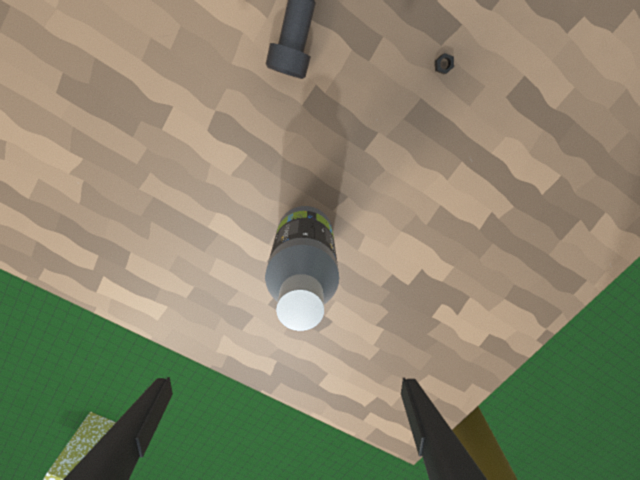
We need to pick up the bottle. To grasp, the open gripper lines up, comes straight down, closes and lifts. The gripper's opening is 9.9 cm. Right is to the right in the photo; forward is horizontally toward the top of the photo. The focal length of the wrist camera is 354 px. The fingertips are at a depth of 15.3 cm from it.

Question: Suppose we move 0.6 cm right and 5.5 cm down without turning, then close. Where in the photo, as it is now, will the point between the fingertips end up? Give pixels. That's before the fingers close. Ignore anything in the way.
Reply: (304, 313)

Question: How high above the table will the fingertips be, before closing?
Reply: 13.5 cm

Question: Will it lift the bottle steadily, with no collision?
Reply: No

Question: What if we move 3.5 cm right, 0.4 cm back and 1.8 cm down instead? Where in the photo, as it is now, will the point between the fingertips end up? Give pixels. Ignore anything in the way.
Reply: (362, 363)

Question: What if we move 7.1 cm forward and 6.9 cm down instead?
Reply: (291, 185)

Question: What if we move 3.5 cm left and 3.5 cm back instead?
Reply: (214, 445)

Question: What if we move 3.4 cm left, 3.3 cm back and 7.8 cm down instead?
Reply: (246, 337)
